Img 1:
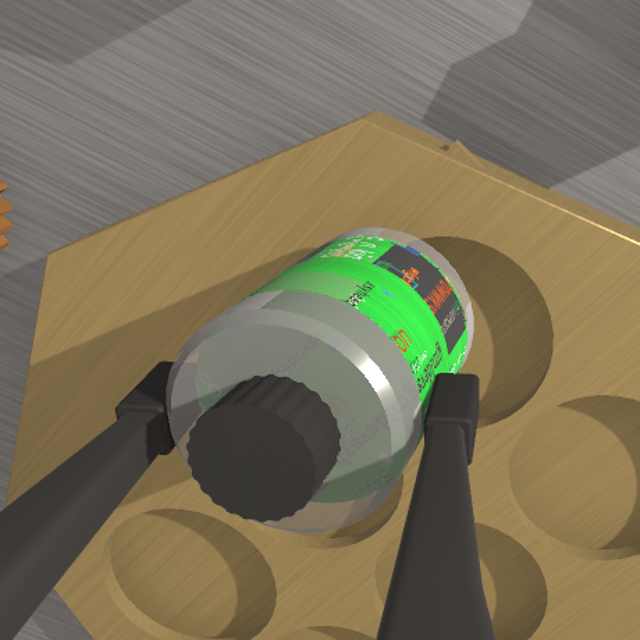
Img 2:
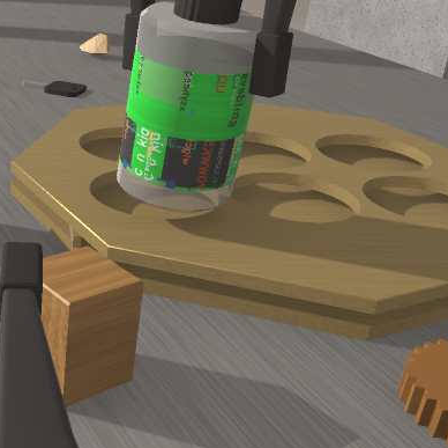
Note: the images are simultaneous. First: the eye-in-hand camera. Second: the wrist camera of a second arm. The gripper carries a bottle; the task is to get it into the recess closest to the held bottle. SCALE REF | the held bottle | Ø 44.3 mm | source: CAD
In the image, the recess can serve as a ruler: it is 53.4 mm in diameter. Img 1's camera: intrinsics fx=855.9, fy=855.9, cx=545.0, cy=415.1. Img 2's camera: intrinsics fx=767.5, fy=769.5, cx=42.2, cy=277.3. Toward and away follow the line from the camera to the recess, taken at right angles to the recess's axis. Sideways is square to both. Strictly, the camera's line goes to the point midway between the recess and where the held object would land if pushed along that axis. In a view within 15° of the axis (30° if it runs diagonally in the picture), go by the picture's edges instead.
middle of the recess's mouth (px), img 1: x=450, y=338
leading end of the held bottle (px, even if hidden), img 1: x=386, y=315
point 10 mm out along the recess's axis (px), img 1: x=444, y=353
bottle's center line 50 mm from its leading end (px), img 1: x=311, y=397
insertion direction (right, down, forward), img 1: [0.05, -0.45, 0.89]
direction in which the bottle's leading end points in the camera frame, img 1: [0.12, -0.42, 0.90]
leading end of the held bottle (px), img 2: x=172, y=187
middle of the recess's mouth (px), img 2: x=154, y=191
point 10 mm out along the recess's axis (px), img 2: x=156, y=168
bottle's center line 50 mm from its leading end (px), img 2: x=197, y=59
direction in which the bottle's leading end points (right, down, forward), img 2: [-0.08, 0.84, 0.54]
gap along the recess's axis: 9 mm
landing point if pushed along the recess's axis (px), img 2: x=170, y=207
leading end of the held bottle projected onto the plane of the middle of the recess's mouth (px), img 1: x=393, y=304

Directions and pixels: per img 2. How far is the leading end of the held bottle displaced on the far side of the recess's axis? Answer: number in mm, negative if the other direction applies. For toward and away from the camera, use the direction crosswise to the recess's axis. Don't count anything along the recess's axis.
-15

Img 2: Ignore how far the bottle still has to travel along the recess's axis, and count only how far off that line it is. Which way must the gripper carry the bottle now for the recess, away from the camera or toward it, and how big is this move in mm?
Away from the camera, 15 mm.

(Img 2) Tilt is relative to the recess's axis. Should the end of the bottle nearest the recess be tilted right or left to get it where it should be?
right

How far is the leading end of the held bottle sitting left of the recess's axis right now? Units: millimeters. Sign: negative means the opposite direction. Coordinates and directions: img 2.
-7

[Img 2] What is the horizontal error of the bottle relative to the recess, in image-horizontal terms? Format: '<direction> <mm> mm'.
right 7 mm

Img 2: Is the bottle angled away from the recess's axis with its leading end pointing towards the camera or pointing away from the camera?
away

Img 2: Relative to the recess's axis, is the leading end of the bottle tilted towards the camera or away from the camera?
away

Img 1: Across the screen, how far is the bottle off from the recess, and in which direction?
17 mm to the left

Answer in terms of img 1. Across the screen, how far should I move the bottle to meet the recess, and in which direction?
17 mm to the right
